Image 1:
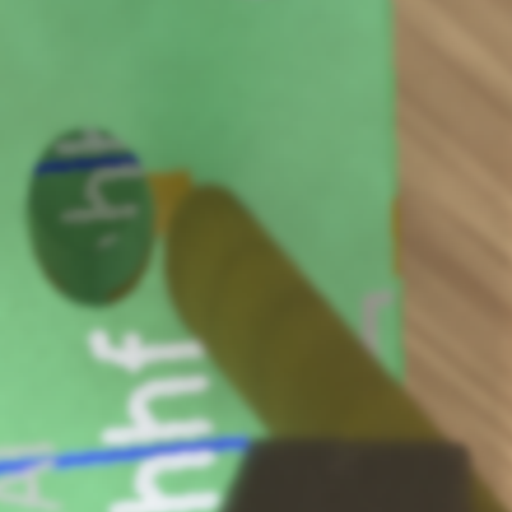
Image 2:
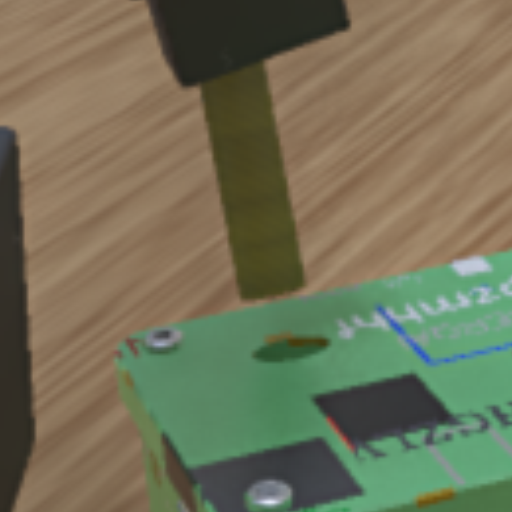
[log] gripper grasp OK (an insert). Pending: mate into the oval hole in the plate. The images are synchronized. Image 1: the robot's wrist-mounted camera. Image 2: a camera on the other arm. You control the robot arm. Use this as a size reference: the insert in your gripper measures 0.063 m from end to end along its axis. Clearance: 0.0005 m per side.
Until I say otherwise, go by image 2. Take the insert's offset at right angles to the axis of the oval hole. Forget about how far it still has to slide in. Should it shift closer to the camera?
Yes
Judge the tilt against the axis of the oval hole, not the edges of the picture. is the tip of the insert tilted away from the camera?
no
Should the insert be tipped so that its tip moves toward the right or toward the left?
Its tip should move toward the left.
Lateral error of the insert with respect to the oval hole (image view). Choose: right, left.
Left
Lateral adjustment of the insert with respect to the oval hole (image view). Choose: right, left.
Right
